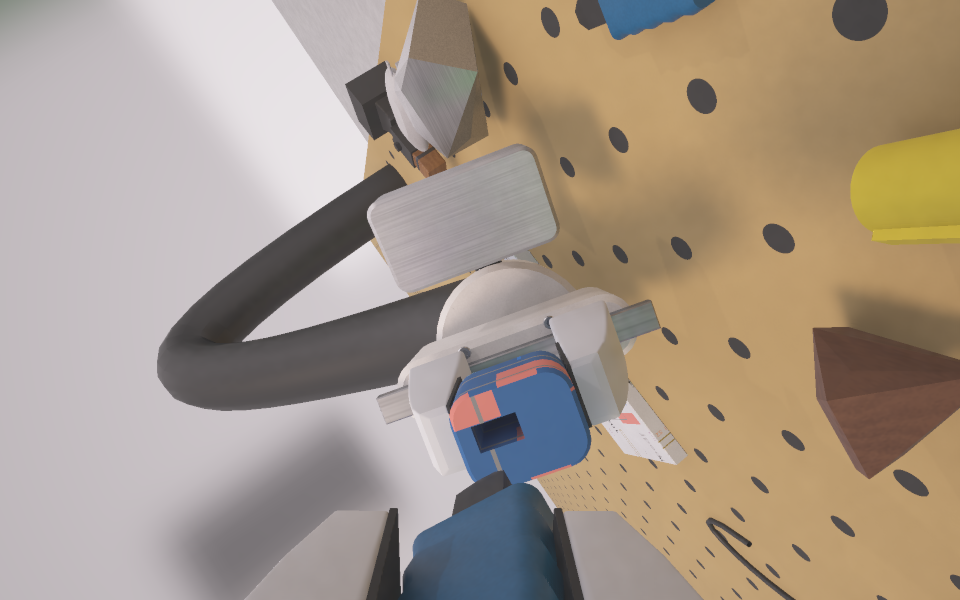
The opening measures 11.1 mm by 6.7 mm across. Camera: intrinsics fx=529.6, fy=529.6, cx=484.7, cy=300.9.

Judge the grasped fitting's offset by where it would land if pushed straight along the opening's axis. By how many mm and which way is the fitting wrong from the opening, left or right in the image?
1.2 mm left
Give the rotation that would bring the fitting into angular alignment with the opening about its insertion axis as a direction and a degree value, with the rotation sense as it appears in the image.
clockwise 9 deg
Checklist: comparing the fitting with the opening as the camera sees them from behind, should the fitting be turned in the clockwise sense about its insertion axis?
Yes
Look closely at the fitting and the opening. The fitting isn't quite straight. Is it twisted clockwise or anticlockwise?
anticlockwise
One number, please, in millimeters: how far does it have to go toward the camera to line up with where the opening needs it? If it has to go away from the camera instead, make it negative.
+1.5 mm
